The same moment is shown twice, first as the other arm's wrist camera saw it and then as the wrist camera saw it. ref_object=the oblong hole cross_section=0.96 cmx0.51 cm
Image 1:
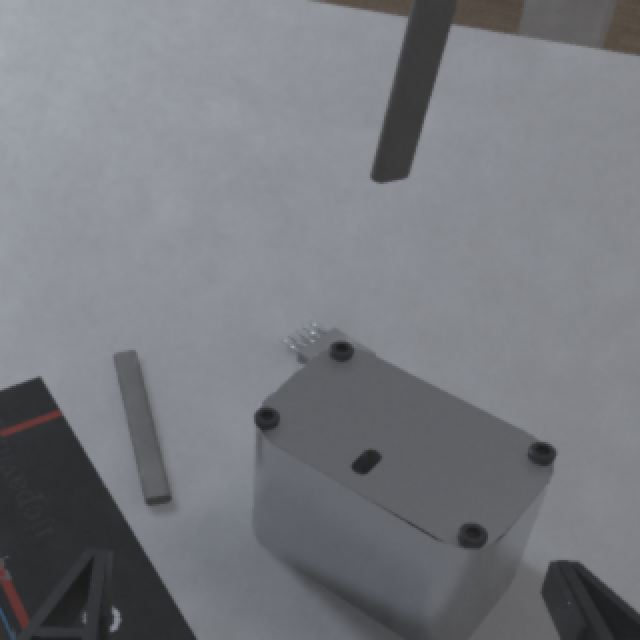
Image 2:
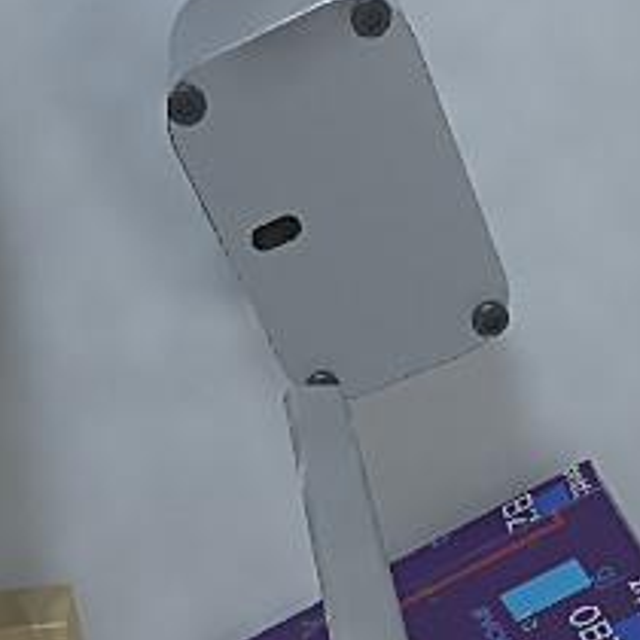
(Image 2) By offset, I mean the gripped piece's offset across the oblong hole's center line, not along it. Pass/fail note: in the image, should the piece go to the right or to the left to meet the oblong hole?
To the left
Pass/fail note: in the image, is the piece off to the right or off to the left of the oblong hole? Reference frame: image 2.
Off to the right
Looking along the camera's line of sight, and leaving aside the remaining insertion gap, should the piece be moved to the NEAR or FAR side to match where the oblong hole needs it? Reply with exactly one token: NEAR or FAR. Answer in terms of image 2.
FAR
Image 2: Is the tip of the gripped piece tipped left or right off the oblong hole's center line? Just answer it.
left
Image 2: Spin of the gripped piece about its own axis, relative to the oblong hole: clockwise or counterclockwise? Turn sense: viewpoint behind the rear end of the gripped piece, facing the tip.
clockwise
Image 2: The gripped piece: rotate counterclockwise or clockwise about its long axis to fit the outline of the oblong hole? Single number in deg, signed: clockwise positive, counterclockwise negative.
-27
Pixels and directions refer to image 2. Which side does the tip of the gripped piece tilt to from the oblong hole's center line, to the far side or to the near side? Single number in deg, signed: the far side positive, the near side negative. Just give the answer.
-6
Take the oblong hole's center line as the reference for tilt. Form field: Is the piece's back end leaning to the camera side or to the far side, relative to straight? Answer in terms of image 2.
The back end leans 6° to the far side.
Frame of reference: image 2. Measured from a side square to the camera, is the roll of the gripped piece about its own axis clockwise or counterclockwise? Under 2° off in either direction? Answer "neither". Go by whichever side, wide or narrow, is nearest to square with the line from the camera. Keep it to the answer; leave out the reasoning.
clockwise
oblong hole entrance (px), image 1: [366, 461]
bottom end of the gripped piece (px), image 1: [389, 175]
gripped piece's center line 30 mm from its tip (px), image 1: [427, 31]
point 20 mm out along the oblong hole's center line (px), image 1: [375, 405]
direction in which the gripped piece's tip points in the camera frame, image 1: [-0.05, 0.60, 0.80]
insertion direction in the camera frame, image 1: [0.04, 0.65, 0.76]
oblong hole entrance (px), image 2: [276, 233]
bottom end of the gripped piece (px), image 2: [314, 397]
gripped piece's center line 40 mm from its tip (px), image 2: [359, 596]
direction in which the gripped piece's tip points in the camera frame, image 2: [-0.05, -0.65, 0.76]
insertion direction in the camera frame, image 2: [0.01, -0.57, 0.82]
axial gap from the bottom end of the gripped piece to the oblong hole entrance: 76.9 mm
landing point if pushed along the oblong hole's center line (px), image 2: [282, 187]
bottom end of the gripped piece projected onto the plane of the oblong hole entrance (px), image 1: [352, 438]
